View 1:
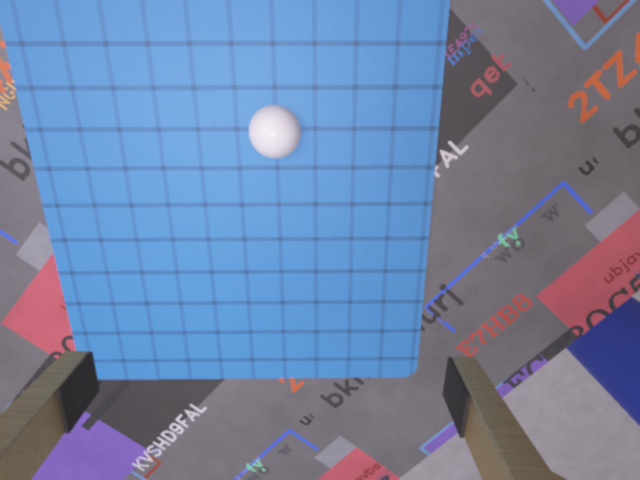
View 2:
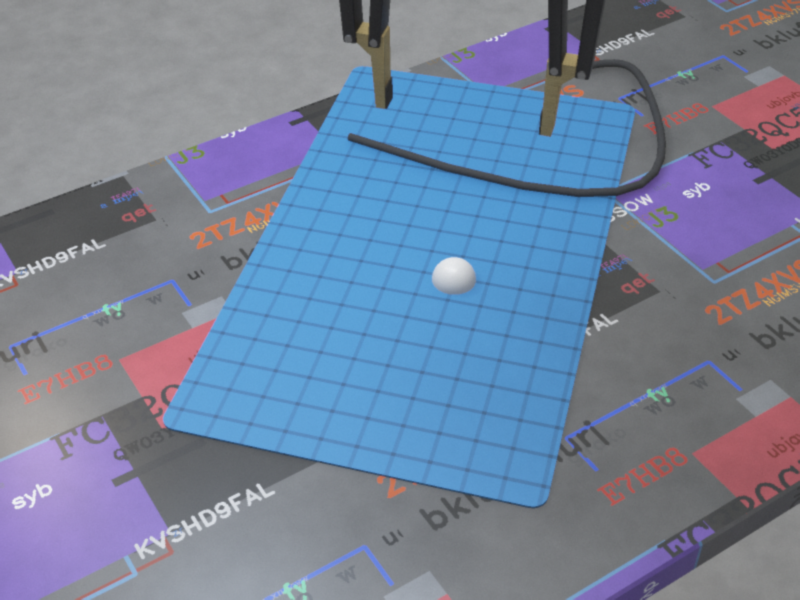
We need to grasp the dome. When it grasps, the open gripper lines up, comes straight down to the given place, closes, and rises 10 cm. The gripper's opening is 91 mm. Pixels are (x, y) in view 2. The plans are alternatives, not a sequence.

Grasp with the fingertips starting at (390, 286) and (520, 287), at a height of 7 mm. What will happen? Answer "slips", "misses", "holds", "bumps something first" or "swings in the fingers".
slips

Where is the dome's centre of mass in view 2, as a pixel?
(454, 273)

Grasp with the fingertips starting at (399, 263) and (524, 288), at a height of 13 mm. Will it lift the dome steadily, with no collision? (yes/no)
no
